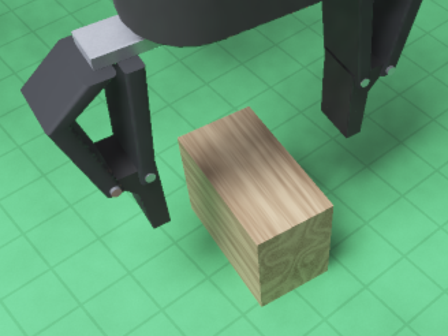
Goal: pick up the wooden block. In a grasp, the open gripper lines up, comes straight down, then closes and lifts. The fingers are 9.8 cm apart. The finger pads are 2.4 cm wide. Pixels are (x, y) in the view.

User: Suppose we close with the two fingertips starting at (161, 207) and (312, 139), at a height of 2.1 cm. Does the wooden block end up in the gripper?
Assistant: Yes.
